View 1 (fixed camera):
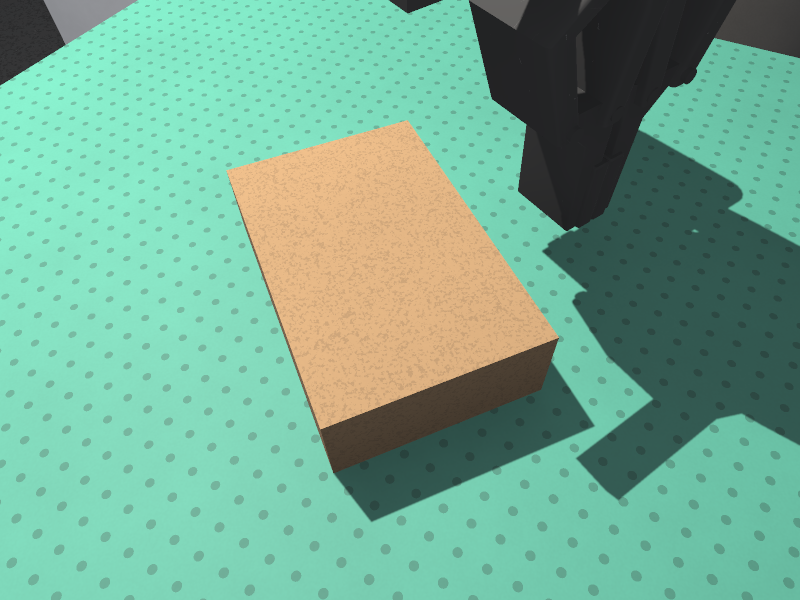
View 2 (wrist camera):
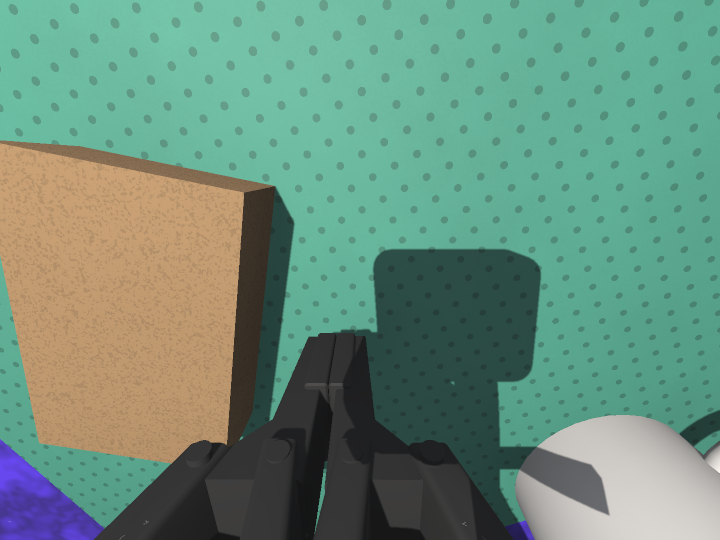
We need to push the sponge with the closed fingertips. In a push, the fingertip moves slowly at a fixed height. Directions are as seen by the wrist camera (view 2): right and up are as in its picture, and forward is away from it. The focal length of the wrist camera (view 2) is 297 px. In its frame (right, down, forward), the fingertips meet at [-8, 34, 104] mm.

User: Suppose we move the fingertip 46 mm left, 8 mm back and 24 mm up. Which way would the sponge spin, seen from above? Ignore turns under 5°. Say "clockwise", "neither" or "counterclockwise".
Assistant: counterclockwise
